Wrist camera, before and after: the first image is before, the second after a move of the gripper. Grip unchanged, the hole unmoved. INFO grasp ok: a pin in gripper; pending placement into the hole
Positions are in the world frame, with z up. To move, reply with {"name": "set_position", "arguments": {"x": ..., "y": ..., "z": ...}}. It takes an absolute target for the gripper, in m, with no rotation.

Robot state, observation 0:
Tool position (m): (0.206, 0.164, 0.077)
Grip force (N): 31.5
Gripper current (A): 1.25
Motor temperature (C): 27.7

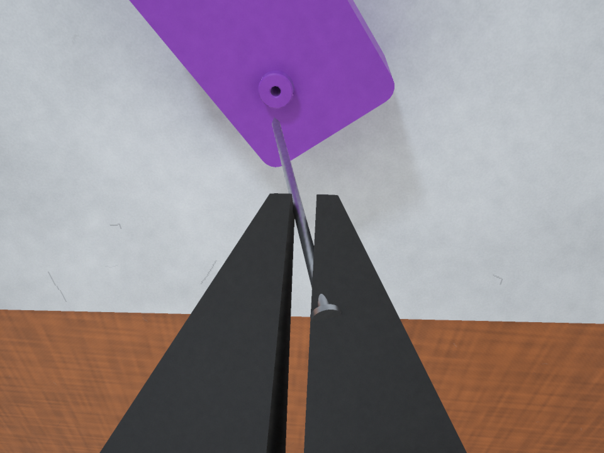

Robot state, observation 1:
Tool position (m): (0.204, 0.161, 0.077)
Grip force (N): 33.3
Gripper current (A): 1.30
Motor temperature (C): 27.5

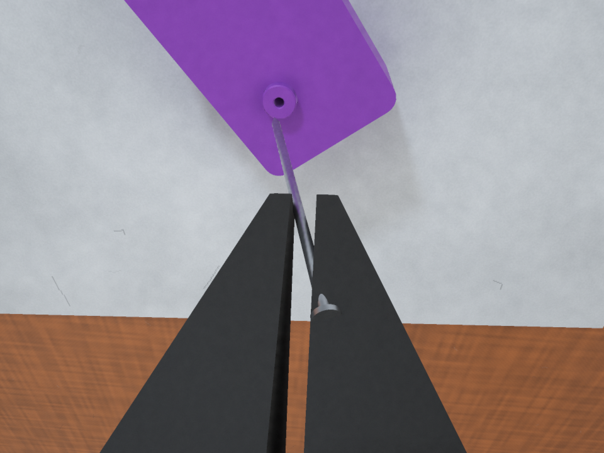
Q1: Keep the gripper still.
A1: {"name": "set_position", "arguments": {"x": 0.204, "y": 0.161, "z": 0.077}}
